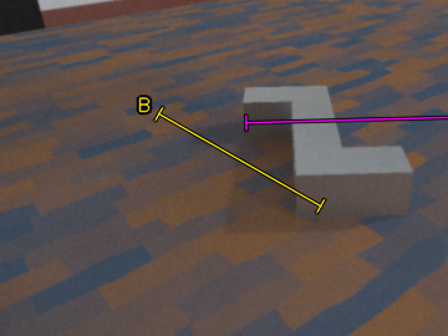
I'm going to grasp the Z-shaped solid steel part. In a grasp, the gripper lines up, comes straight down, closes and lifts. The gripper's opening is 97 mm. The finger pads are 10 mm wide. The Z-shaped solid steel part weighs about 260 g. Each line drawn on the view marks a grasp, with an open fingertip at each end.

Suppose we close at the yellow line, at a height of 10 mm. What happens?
A finger catches its edge, and pushes it aside.
